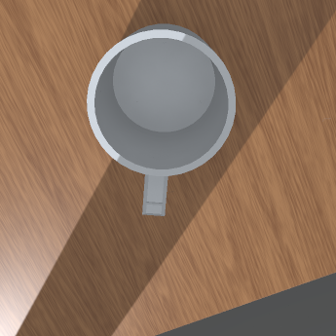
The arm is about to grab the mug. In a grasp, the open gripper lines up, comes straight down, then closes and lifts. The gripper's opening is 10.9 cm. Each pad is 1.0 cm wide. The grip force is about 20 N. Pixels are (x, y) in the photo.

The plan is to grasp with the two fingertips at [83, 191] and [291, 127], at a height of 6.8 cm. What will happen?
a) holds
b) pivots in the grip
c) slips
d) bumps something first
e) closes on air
c
